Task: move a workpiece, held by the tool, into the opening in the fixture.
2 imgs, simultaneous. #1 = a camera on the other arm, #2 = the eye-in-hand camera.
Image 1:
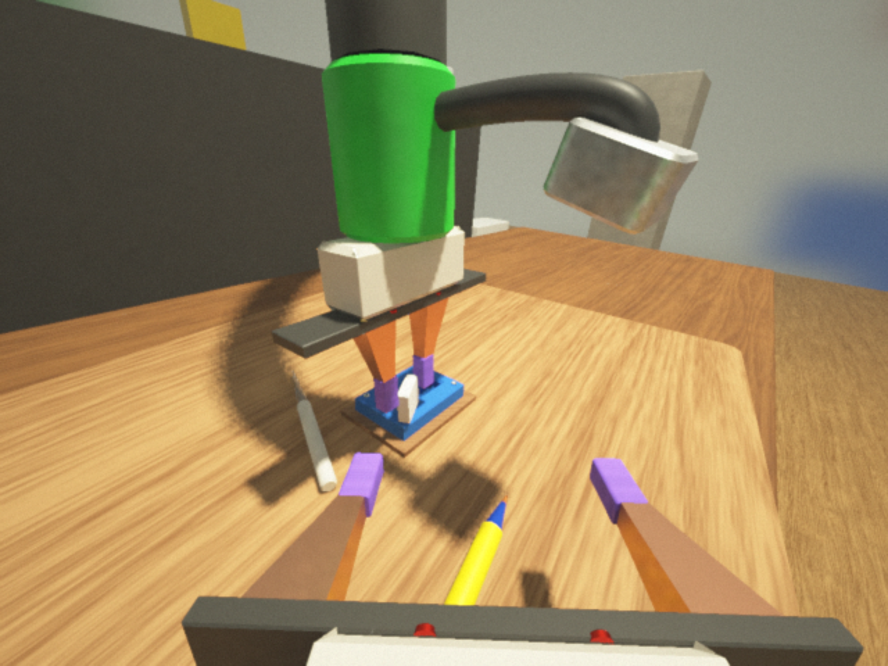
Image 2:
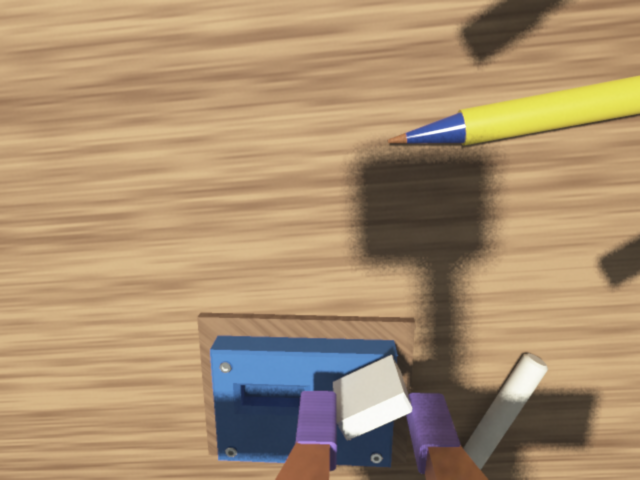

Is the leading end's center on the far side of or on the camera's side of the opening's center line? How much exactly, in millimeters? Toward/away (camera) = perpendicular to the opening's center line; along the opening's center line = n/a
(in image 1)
32.2 mm to the camera's side
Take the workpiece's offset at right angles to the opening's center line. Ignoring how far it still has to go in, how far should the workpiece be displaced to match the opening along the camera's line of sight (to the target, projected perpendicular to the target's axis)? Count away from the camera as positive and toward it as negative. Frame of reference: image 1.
+32.2 mm
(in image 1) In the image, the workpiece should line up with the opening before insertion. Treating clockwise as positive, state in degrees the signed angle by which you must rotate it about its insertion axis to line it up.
+28°
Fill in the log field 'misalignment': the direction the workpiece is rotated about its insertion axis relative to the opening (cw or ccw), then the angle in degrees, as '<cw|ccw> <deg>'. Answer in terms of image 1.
ccw 28
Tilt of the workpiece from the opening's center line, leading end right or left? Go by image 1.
right
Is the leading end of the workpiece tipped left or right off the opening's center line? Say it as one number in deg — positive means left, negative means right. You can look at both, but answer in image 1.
-4
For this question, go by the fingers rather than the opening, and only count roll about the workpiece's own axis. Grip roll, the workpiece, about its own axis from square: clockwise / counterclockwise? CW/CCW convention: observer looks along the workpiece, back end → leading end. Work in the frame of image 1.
counterclockwise
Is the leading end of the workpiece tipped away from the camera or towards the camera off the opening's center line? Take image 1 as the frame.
away
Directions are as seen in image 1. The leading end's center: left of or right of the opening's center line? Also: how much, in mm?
11.1 mm left
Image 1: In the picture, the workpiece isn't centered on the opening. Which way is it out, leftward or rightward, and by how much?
Leftward, 11.1 mm
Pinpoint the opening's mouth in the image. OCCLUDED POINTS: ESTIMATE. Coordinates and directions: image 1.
[426, 386]
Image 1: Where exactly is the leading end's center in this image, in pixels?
[409, 411]
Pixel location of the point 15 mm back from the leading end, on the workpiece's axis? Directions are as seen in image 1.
[407, 392]
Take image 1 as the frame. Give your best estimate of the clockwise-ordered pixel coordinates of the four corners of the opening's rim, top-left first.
[411, 390], [432, 377], [441, 381], [420, 395]
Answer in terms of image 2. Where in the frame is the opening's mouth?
[272, 399]
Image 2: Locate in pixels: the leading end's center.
[366, 375]
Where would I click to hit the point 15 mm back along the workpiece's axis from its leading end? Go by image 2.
[372, 405]
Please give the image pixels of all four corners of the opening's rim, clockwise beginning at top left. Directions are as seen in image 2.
[238, 388], [304, 390], [304, 411], [240, 409]
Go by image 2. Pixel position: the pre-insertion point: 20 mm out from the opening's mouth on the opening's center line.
[261, 441]
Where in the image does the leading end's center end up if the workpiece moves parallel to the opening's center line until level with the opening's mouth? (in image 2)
[365, 370]
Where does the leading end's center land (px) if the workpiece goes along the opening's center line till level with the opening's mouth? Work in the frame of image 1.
[409, 415]
